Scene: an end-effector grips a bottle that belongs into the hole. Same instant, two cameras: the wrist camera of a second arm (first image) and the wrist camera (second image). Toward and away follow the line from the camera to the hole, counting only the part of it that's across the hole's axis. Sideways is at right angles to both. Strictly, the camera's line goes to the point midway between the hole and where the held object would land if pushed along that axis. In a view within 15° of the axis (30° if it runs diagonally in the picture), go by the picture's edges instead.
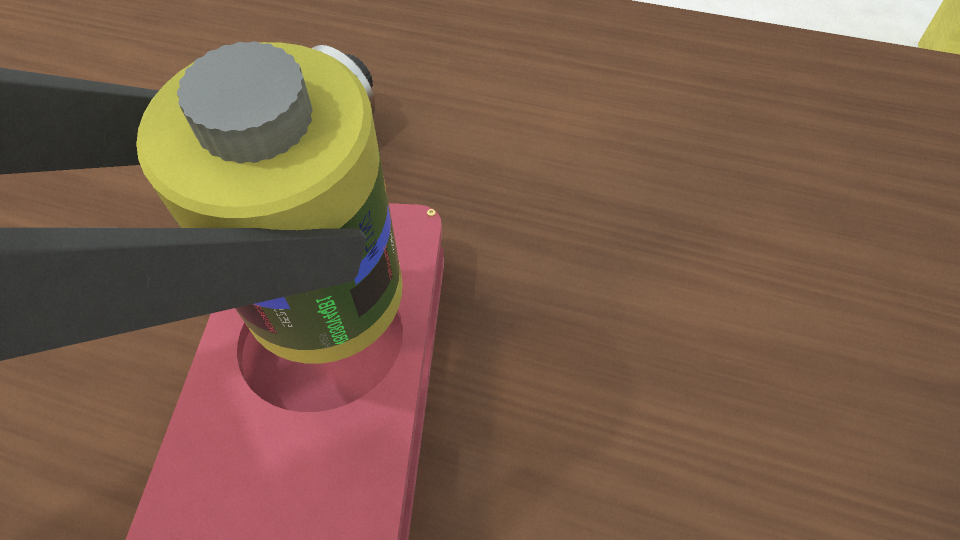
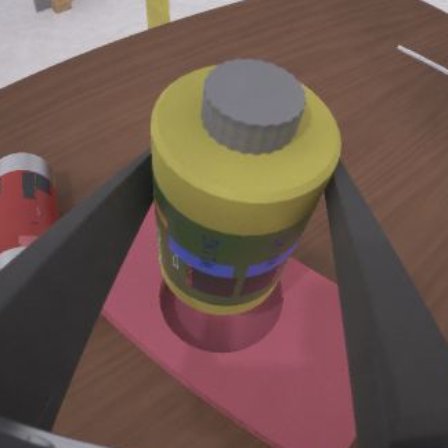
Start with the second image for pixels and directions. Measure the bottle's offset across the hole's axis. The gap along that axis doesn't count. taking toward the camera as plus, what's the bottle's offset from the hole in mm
-6.9 mm
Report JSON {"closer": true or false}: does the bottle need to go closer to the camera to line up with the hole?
{"closer": true}
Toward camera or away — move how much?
6.9 mm toward the camera.
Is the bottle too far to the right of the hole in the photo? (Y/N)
Y
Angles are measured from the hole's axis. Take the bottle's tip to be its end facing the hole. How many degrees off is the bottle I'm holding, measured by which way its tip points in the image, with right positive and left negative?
-6°
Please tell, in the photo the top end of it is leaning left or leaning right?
right
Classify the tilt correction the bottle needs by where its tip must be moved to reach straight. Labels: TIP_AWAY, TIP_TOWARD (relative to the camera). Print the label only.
TIP_TOWARD
